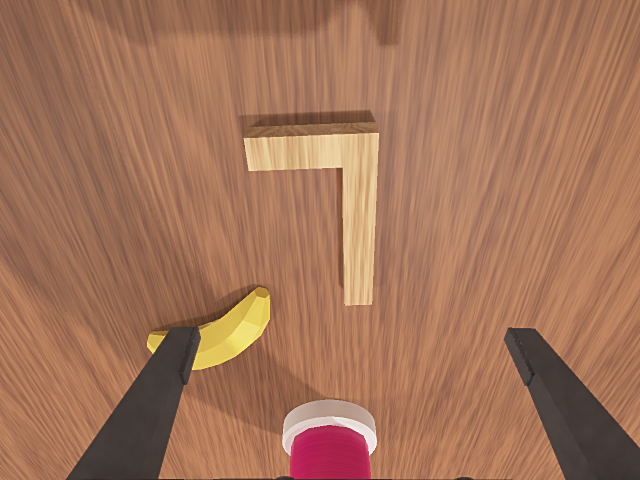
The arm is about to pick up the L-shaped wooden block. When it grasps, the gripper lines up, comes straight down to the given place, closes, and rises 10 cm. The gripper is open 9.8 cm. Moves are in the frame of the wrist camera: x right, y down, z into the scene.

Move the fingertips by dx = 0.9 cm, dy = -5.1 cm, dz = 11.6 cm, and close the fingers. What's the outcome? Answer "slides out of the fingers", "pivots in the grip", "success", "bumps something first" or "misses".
success

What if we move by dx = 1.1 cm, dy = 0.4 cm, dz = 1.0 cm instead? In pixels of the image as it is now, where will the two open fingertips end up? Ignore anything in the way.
[239, 335] and [522, 337]

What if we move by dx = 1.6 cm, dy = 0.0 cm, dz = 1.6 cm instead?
[257, 322] and [531, 323]
